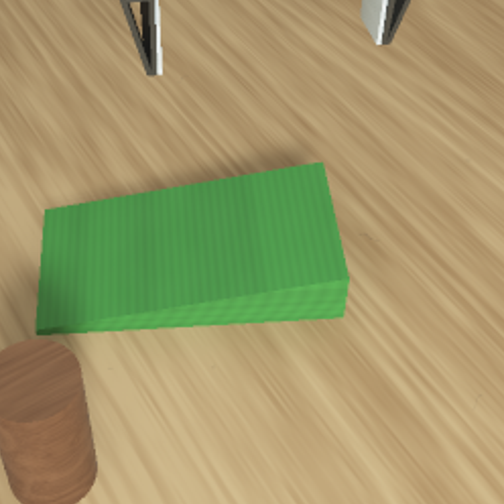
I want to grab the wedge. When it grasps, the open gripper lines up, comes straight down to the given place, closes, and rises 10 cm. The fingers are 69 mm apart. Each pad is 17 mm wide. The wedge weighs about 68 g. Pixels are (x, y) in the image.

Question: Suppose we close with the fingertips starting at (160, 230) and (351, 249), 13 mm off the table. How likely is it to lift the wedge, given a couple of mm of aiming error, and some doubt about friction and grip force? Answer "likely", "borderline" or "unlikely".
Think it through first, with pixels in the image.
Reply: Way in: clear.
The fingers overlap it by 8 mm from their tips.
They meet a corner or a slope.
That's too steep for friction to hold.
Answer: unlikely
